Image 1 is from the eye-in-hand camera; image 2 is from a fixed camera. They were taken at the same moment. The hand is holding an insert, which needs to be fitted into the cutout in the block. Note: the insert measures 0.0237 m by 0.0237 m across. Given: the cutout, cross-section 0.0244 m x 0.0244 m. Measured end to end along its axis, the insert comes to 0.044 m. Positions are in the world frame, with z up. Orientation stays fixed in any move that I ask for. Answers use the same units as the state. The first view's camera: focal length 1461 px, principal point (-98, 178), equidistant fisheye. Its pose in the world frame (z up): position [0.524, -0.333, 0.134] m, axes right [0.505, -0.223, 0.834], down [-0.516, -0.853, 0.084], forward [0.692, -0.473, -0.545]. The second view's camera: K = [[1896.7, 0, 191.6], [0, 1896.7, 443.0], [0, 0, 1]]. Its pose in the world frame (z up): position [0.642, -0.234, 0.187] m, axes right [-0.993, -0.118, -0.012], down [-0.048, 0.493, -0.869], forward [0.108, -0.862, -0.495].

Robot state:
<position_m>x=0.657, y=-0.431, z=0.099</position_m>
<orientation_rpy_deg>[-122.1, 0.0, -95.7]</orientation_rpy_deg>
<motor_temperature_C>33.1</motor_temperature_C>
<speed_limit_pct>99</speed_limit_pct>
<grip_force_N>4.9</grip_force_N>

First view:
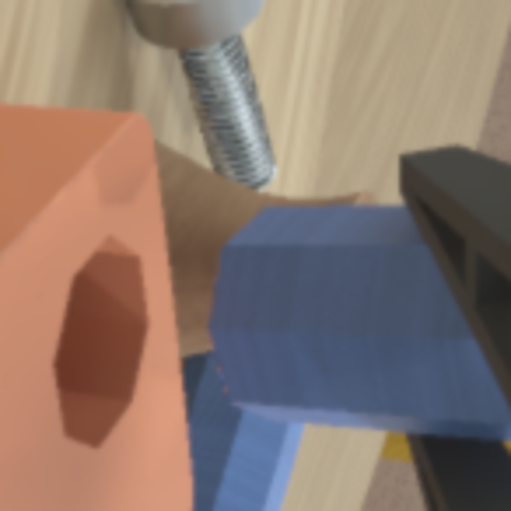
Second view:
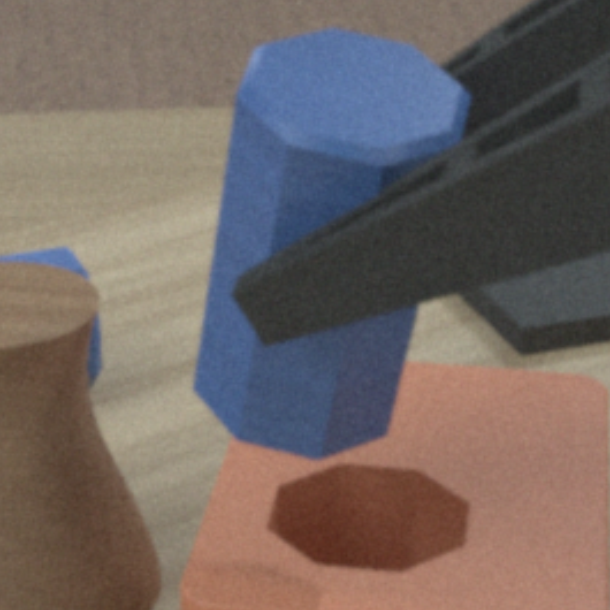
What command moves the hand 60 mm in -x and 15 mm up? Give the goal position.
x=0.597, y=-0.431, z=0.114
